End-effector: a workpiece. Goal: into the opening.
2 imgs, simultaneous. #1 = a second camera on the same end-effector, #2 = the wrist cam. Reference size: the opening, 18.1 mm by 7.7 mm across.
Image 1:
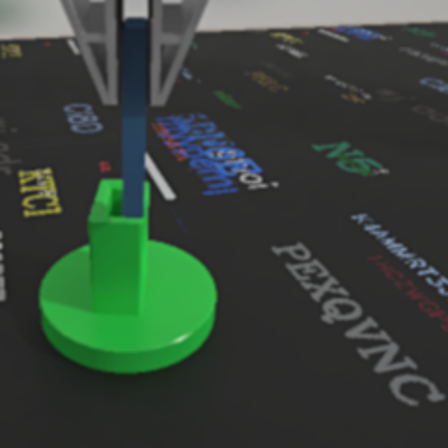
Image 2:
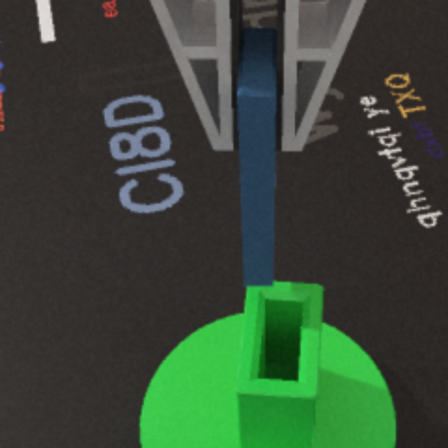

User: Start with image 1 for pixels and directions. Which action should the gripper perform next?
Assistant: Roll the workpiece 4° clockwise, as seen from its top. Move the workpiece 4 mm to the left and 14 mm away from the viewer. Then slide it straight in.
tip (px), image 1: (134, 204)
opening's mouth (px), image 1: (120, 199)
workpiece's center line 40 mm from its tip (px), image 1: (135, 59)
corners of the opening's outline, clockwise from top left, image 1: (111, 184), (135, 186), (130, 215), (103, 214)
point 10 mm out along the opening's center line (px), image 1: (120, 169)
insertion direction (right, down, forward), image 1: [-0.02, 0.90, 0.43]
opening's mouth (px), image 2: (281, 335)
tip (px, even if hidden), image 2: (259, 255)
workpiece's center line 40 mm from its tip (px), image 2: (258, 102)
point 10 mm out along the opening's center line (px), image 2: (282, 306)
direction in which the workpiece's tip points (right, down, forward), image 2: [-0.02, 0.62, 0.78]
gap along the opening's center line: 7 mm
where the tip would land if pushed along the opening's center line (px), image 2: (259, 274)
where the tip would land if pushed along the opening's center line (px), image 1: (134, 224)
